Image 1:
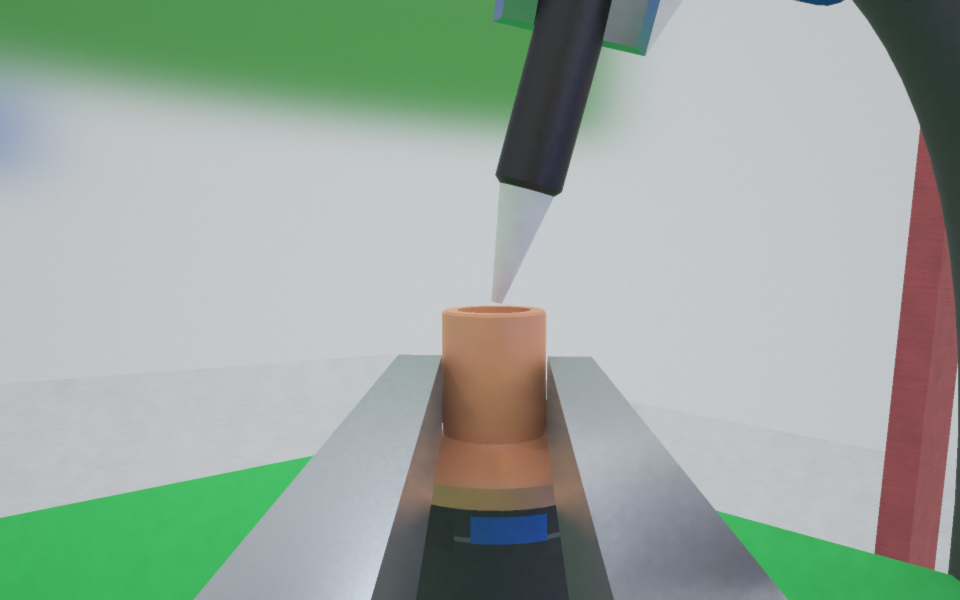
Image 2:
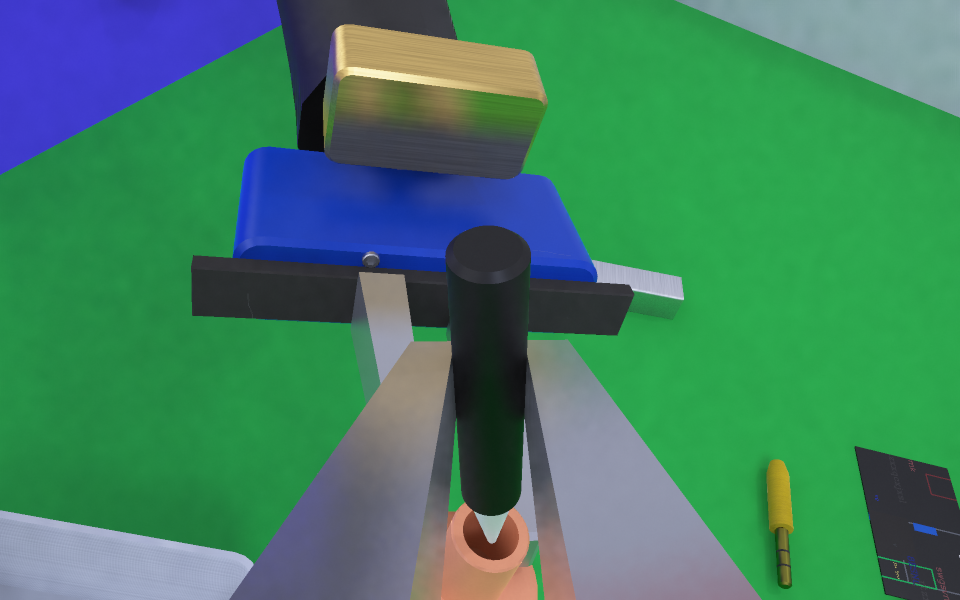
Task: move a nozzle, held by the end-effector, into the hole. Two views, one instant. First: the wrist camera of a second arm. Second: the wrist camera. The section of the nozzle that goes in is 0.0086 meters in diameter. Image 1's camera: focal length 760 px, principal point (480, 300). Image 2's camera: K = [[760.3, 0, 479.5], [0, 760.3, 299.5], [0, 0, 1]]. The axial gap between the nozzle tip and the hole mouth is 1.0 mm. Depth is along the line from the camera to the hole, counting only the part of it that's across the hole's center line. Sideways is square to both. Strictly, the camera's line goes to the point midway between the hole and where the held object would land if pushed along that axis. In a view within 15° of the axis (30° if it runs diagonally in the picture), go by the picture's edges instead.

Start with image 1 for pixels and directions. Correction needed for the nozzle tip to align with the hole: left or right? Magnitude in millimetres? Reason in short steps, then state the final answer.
Tip at (496, 302), hole at (494, 309)
Gap along the axis ≈ 1.0 mm
Pushed straight in, it lands at (496, 308)
Its miss has a component of 2.6 px right
Scale that way ≈ 6.48 px/mm
Offset = 2.6 / 6.48 = 0.4 mm
=> Left, 0.4 mm
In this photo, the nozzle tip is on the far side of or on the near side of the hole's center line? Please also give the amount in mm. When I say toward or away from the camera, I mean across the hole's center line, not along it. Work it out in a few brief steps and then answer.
Image 1: tip at (496, 302), hole at (494, 309)
Image 2: tip at (491, 539), hole at (491, 532)
Let g be the gap along the axis, d the offset away from image 1's camera, and s the offset to the right in image 1
s ≈ 0.4 mm
In image 1 it looks 1.1 mm out along the axis: 1.0 g + 0.09 d = 1.1
In image 2 it looks -1.0 mm out along the axis: 0.52 g - 0.7 d - 0.49 s = -1.0
Solving: g = 0.9 mm, d = 1.8 mm
=> Far side, 1.8 mm
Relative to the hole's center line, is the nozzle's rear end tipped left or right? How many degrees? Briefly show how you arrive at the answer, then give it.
Tip at (496, 302)
30 mm back along its center line: (547, 111)
If it were straight, that would be at (496, 106)
The difference has a component of 51.5 px right
At about 6.6 px/mm, that's 51.5 / 6.6 = 7.8 mm
Its rear end leans asin(7.8 / 30) = 15° that way, so its tip points left
=> Right, 15°
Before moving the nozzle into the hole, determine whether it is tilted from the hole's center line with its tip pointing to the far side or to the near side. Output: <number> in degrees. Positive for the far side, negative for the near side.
+2
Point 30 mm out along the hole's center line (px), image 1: (493, 110)
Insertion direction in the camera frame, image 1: [0.00, 1.00, 0.08]
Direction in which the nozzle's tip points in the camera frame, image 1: [-0.26, 0.96, 0.12]
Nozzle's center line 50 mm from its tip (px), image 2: (489, 377)
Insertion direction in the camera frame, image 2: [-0.25, 0.68, 0.69]
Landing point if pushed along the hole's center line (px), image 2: (490, 541)
